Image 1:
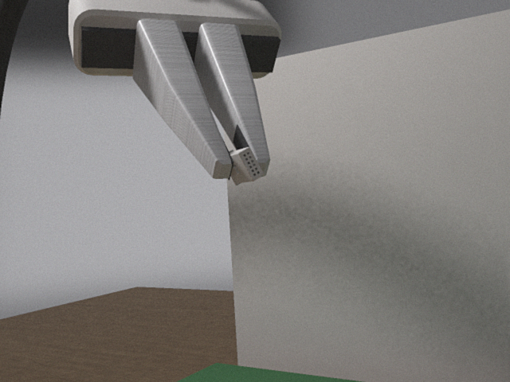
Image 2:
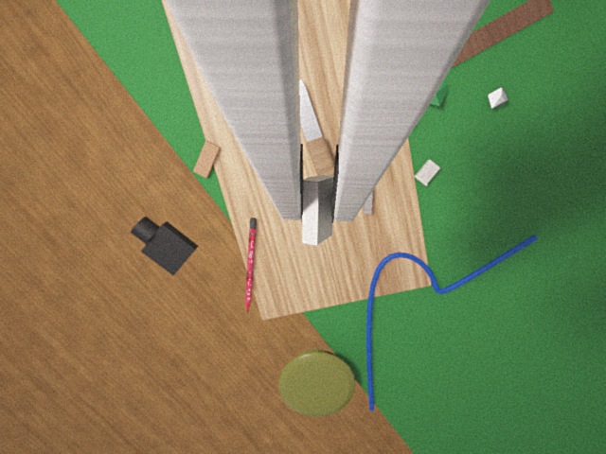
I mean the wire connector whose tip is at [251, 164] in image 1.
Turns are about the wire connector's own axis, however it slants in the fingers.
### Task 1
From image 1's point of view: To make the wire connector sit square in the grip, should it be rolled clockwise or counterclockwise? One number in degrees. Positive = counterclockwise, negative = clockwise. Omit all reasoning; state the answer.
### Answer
-25.8
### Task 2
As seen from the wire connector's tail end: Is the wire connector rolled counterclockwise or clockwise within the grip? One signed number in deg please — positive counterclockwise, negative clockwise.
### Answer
-25.8
